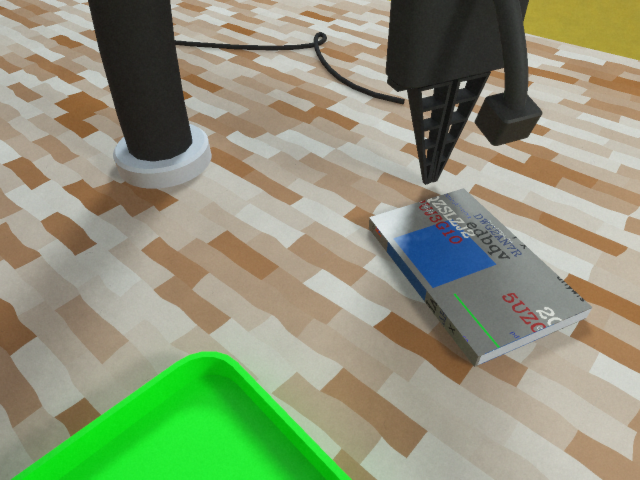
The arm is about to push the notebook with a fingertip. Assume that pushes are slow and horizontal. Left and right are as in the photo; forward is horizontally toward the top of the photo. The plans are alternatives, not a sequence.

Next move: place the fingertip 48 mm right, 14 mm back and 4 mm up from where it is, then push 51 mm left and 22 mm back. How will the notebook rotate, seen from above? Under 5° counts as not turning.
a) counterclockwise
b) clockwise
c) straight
a

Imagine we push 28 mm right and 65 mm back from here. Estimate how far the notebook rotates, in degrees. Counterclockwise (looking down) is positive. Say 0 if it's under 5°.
-10

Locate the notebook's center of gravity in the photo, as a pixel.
(468, 263)

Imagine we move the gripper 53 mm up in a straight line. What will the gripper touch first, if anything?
Nothing

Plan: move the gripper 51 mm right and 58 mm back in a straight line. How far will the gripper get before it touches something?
About 27 mm

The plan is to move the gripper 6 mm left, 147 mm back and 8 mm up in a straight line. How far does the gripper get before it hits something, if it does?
About 30 mm

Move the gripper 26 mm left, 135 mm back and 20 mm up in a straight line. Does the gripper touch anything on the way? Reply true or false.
true
